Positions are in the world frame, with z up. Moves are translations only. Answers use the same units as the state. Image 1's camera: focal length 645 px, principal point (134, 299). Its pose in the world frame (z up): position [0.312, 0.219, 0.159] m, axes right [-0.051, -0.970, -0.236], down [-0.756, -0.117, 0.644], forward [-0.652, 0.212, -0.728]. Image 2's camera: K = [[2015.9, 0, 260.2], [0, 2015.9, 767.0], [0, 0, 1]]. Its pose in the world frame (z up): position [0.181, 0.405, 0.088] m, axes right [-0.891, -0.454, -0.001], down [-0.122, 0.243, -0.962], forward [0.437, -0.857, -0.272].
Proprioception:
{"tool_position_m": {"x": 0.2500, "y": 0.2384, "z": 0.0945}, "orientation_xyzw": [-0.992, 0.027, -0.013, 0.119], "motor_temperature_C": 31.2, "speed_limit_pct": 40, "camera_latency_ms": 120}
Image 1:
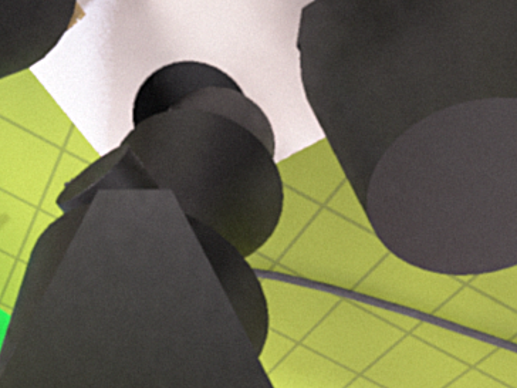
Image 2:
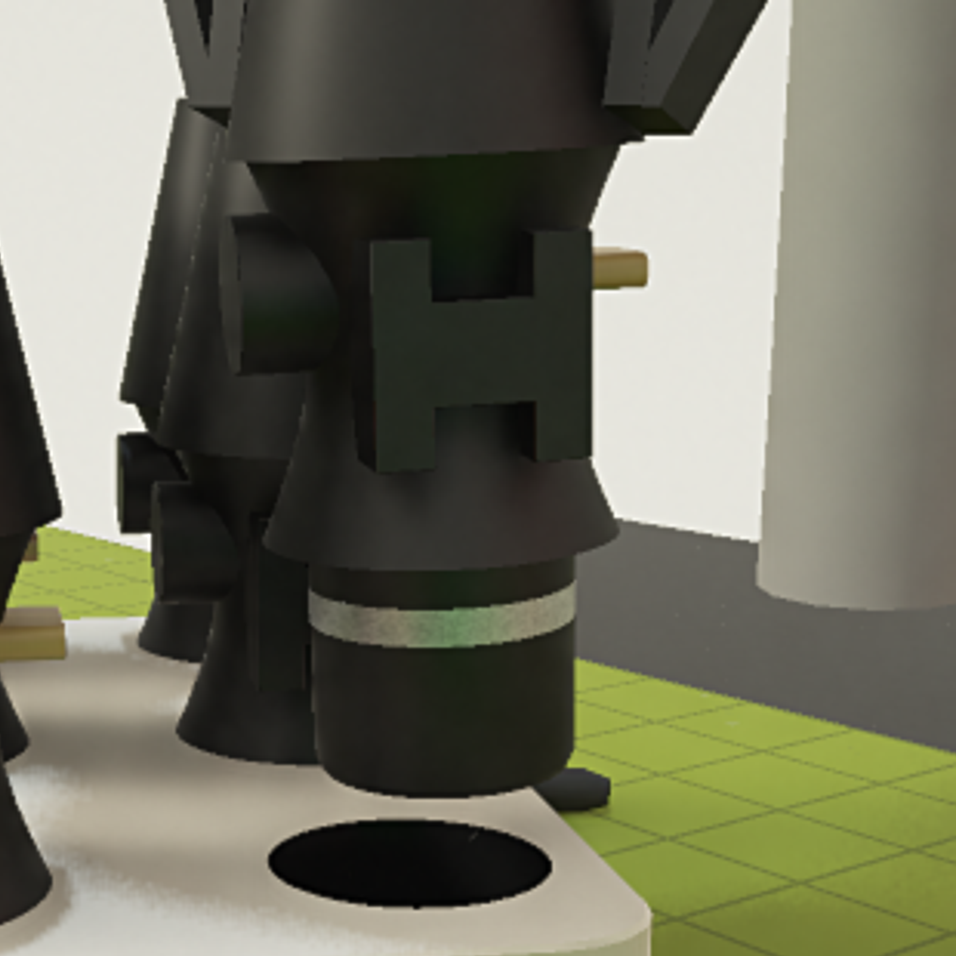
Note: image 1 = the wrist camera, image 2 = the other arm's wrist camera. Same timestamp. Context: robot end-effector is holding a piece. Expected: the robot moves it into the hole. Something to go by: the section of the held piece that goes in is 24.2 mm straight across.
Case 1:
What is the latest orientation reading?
[-0.992, 0.027, -0.013, 0.119]
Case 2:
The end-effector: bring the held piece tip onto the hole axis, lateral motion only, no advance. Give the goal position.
{"x": 0.2505, "y": 0.2453, "z": 0.0945}
